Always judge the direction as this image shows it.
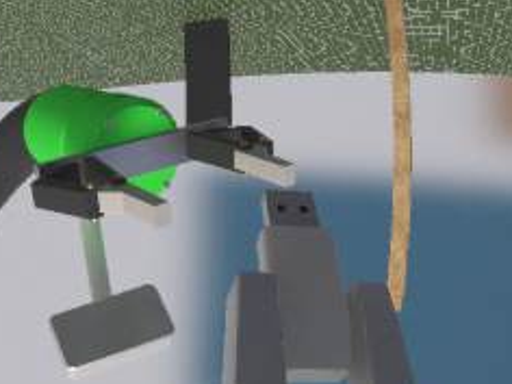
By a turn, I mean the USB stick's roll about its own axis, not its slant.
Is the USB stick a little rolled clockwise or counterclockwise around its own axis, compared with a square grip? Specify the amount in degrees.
Counterclockwise, 5°
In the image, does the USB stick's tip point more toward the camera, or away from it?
Away
